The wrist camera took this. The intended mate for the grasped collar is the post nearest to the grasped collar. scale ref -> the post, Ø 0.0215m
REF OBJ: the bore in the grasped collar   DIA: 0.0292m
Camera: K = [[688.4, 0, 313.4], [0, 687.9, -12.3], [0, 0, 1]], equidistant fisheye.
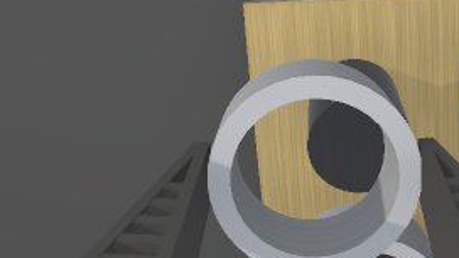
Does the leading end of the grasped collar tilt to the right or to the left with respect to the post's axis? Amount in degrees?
left, 3°
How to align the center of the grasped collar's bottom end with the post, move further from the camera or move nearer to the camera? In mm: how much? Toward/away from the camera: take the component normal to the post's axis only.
further, 1.3 mm
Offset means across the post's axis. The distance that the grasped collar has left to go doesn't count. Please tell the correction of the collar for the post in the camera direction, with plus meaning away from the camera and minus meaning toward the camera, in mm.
+1.3 mm
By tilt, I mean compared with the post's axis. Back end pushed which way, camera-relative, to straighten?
Away from the camera.
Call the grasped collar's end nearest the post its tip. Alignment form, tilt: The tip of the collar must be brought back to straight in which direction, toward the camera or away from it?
The tip must be brought back 7° toward the camera.
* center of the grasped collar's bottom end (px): (311, 151)
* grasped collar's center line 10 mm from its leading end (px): (313, 166)
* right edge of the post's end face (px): (413, 141)
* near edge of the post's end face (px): (357, 96)
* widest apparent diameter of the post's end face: 106 px
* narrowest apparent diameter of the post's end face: 95 px
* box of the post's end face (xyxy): [307, 96, 412, 192]
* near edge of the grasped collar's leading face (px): (302, 59)
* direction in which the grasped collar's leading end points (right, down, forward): [-0.05, -0.05, 1.00]
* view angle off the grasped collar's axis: 17°
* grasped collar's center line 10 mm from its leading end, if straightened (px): (310, 173)
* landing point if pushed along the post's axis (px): (311, 143)
